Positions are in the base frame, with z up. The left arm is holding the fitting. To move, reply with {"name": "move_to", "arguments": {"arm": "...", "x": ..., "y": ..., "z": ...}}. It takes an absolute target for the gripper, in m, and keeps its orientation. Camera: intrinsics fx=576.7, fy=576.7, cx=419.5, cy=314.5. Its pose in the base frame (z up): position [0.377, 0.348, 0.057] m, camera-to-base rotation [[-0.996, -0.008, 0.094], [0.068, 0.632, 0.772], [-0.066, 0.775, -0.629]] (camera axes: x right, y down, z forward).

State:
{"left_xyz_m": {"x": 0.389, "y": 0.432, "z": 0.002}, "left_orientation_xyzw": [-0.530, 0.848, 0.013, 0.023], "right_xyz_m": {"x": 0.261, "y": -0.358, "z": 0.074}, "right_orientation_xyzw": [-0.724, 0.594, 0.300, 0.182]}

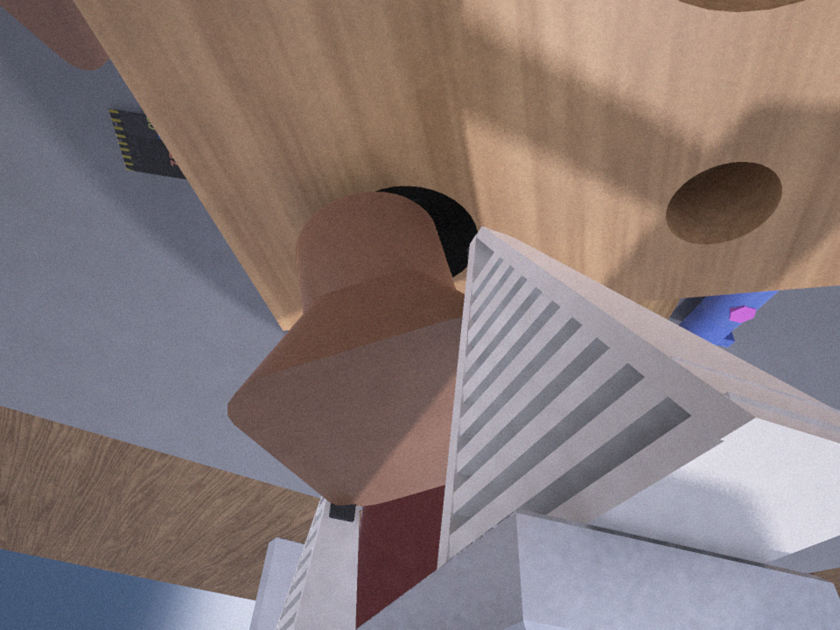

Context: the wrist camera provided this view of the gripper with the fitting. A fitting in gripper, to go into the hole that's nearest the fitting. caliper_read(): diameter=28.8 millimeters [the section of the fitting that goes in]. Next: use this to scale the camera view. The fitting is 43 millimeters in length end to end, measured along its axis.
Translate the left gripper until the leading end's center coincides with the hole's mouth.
{"name": "move_to", "arguments": {"arm": "left", "x": 0.381, "y": 0.437, "z": -0.004}}
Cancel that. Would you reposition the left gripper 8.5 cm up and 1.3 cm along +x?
{"name": "move_to", "arguments": {"arm": "left", "x": 0.402, "y": 0.432, "z": 0.087}}
